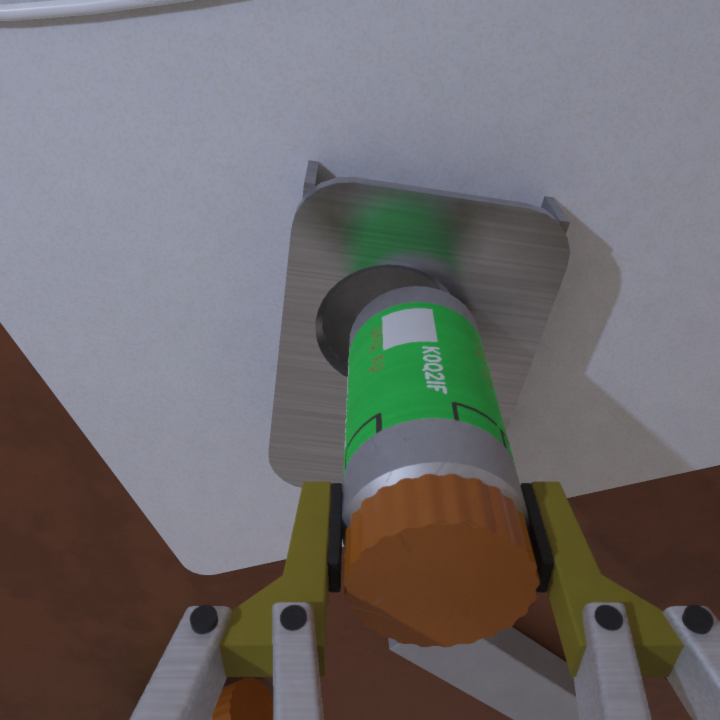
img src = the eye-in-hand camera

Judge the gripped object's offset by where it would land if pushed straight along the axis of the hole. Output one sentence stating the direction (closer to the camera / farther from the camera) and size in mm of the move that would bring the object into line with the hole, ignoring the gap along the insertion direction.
Move it 2.1 mm closer to the camera.

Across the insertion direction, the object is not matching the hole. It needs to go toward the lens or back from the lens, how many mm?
Toward the lens, 2.1 mm.

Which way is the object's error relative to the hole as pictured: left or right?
Right

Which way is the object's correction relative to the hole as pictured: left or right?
Left
